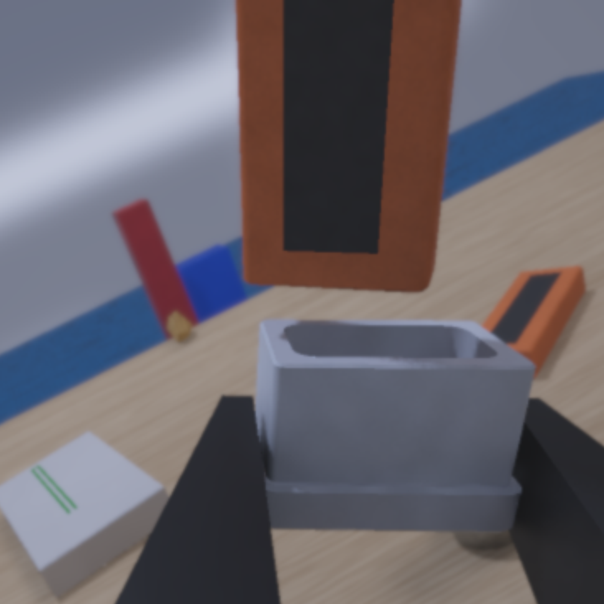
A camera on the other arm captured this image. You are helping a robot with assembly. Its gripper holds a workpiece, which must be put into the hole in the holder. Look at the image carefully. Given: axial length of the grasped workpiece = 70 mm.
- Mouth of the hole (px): x=384, y=340
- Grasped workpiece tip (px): x=337, y=276
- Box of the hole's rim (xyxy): [280, 324, 506, 358]
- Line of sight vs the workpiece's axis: 74°
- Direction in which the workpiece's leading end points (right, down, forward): [0.07, 0.90, 0.44]
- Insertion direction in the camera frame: [0.00, 0.92, 0.39]
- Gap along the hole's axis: 8.2 mm
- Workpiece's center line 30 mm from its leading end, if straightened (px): x=361, y=33
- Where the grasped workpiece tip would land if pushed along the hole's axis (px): x=332, y=332
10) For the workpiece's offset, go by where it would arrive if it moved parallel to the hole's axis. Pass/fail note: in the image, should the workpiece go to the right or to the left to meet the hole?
To the right
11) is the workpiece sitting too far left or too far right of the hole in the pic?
too far left
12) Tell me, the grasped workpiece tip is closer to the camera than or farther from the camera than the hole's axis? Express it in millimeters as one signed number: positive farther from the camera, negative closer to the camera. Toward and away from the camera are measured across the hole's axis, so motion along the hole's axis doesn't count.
1.6
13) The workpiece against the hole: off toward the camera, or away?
away
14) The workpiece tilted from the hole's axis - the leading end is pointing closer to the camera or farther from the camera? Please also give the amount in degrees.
Farther, 4°
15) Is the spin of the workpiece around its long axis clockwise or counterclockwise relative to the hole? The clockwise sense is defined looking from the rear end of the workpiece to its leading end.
Clockwise
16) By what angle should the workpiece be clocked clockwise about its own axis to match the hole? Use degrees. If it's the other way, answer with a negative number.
-23
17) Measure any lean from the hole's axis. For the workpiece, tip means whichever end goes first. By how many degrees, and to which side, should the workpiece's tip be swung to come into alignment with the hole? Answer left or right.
3 degrees, left
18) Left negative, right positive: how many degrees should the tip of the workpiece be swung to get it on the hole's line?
-3°
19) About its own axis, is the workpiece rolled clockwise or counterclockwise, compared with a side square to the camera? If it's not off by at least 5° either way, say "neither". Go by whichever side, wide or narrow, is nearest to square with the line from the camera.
Clockwise
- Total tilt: 5°
